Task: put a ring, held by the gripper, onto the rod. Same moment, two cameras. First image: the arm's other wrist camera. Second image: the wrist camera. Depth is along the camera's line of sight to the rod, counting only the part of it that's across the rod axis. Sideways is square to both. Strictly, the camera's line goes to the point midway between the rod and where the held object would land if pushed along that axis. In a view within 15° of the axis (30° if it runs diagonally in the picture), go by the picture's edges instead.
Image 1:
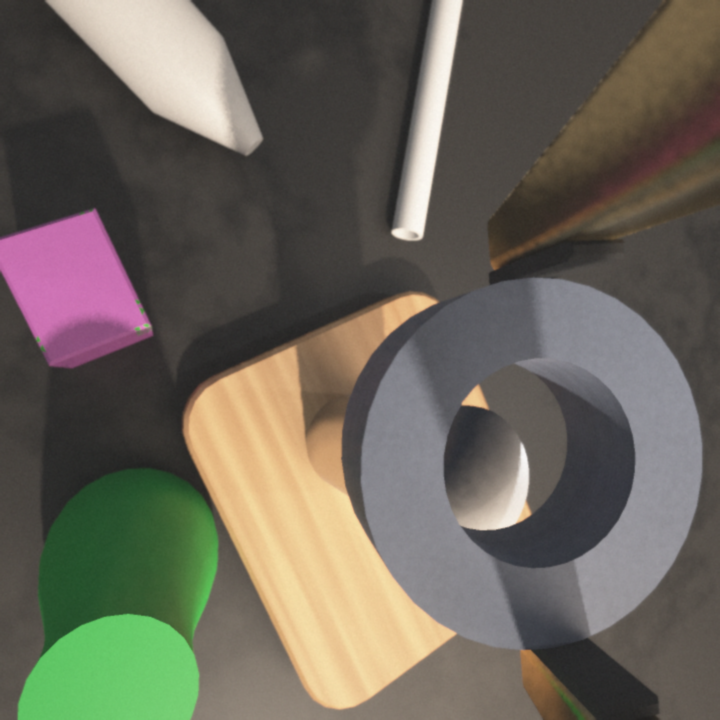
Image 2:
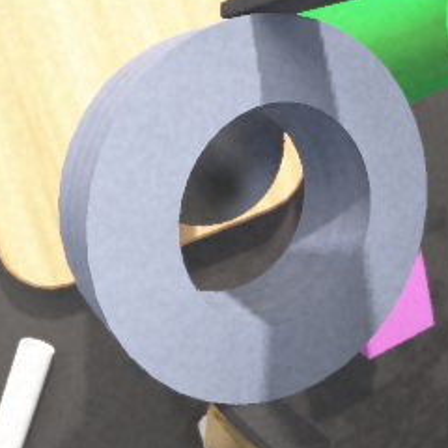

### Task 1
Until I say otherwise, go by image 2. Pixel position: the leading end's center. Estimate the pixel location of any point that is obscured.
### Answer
(224, 199)

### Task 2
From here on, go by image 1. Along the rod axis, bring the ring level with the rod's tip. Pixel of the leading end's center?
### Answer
(460, 438)

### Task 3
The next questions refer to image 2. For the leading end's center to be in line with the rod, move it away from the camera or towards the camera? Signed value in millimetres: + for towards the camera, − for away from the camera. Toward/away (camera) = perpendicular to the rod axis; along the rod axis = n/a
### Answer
+2.6

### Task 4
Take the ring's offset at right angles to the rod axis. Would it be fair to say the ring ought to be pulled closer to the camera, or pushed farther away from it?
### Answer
pulled

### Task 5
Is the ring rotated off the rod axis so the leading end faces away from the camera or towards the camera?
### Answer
towards

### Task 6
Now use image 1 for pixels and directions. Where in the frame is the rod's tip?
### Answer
(466, 480)

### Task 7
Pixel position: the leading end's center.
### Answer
(489, 444)

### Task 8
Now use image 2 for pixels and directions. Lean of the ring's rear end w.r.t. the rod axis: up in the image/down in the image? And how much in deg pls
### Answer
up, 4°

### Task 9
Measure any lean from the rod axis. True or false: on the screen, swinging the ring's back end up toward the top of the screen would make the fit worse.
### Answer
True

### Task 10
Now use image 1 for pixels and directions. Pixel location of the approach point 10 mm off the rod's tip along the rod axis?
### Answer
(509, 495)

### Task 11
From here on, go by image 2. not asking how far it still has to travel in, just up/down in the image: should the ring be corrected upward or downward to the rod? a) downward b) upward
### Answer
b

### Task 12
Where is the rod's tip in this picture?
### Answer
(206, 142)

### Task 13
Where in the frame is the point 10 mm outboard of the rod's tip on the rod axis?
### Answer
(229, 147)

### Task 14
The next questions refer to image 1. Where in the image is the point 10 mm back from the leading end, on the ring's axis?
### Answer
(528, 457)

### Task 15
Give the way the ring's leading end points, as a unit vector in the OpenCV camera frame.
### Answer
[-0.19, 0.01, 0.98]

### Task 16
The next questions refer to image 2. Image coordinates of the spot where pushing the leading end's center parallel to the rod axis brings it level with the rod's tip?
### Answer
(208, 190)

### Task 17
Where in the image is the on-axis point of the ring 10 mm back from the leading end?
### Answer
(267, 212)

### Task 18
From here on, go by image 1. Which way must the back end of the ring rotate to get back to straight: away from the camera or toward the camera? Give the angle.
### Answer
Away from the camera, 9°

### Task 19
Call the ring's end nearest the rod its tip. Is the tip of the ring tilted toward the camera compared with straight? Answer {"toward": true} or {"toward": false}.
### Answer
{"toward": false}
